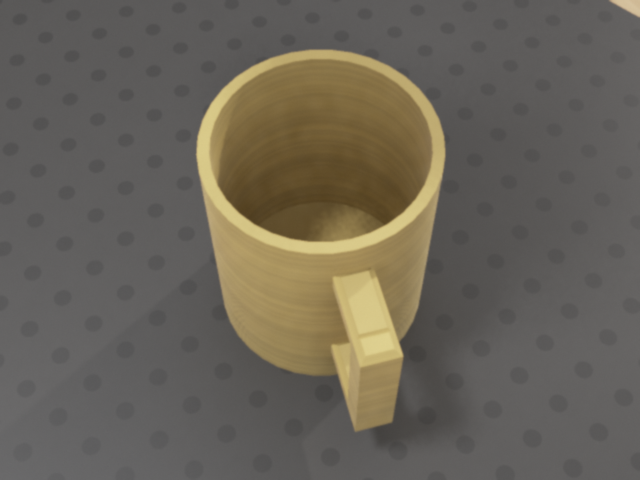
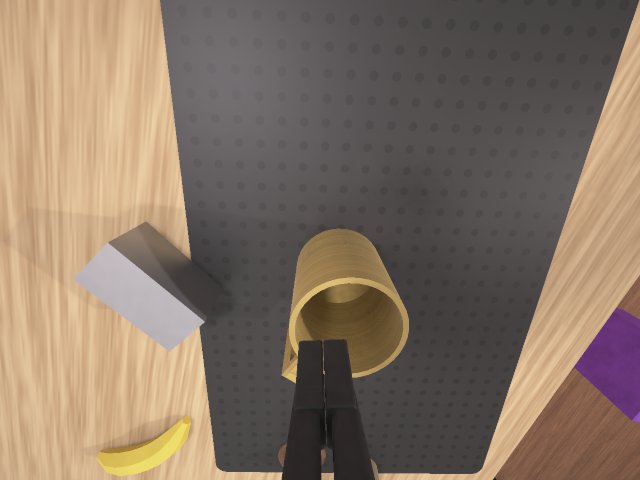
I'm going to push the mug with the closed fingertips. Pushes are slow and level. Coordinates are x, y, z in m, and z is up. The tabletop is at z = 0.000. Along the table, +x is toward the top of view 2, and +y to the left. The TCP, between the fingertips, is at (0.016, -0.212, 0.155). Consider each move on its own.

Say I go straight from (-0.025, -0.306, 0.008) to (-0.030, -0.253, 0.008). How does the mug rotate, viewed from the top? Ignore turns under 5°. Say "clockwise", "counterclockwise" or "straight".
straight

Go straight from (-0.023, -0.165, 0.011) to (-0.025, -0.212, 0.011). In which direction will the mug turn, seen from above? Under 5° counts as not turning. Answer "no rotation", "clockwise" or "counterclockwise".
clockwise

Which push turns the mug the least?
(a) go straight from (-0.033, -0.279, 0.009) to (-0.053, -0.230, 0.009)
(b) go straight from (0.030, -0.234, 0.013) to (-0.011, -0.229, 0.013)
(b)

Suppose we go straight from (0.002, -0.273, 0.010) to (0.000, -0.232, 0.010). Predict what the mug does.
It slides, and turns counterclockwise by about 30° (seen from above).

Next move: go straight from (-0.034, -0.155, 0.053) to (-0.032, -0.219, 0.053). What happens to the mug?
It slides along with almost no turn.

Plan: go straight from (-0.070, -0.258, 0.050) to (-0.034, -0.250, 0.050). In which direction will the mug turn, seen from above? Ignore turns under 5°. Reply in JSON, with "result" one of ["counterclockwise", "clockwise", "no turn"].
{"result": "counterclockwise"}

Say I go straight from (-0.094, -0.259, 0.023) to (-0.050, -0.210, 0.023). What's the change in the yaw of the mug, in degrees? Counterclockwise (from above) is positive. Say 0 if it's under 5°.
-27

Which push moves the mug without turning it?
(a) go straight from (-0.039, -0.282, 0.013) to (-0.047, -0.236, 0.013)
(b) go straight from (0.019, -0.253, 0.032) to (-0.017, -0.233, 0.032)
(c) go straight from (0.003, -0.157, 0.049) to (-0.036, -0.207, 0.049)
(b)
